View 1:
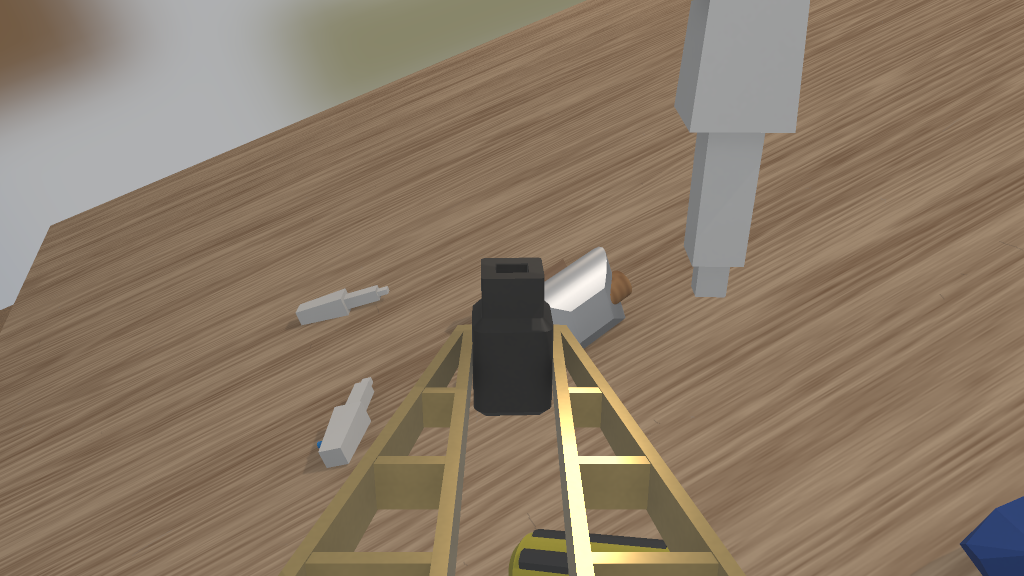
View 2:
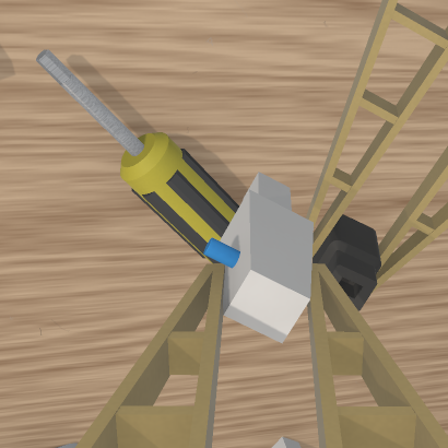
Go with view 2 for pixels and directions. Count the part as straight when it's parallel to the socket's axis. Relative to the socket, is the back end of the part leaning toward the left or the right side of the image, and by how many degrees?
Toward the right side, 2 degrees
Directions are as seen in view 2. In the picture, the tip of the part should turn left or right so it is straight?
right
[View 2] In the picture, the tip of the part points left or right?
left
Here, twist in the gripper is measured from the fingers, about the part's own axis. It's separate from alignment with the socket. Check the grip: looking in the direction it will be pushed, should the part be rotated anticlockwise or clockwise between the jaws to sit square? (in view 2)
It should be rotated anticlockwise between the jaws.
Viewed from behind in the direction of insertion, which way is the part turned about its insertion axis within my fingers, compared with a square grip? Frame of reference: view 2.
Clockwise
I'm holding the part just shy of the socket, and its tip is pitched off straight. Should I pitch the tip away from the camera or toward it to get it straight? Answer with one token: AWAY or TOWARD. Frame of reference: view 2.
TOWARD
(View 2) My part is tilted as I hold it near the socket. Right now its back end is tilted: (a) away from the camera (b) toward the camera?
b
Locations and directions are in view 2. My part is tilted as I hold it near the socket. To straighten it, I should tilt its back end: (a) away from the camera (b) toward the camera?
a
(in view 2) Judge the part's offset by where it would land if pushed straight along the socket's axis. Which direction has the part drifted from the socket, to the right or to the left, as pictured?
It has drifted to the left.
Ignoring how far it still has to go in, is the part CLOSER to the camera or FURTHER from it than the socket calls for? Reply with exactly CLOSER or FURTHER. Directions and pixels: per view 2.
CLOSER
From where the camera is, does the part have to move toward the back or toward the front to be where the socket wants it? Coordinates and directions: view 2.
back
